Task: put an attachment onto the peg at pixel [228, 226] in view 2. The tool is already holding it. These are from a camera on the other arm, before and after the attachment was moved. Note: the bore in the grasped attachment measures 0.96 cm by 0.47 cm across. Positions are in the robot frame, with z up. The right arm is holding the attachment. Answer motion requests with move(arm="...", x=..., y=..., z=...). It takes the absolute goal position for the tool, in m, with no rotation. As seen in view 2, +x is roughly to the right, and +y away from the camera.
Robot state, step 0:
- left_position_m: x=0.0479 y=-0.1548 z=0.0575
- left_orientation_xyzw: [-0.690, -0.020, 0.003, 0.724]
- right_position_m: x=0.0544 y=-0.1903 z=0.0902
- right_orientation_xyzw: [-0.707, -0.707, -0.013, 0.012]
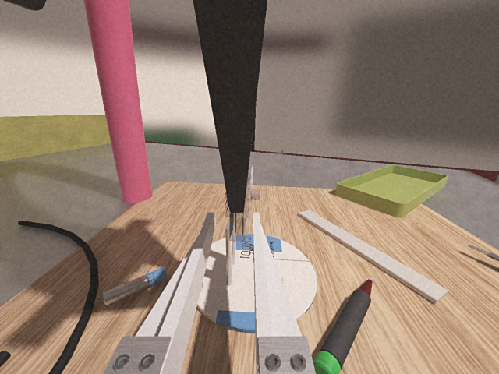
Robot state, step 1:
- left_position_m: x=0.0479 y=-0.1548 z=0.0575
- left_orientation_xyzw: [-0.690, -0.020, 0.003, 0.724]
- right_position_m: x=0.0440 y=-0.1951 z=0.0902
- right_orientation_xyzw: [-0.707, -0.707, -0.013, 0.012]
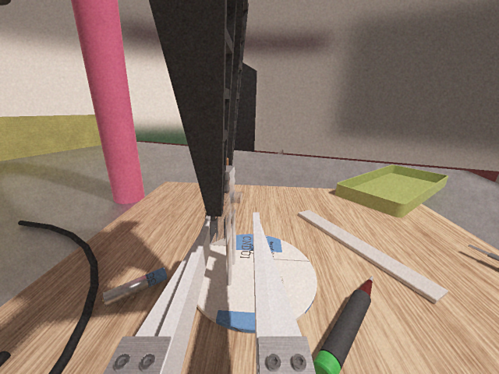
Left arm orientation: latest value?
[-0.690, -0.020, 0.003, 0.724]
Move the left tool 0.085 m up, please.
move(arm="left", x=0.0479, y=-0.1548, z=0.1425)
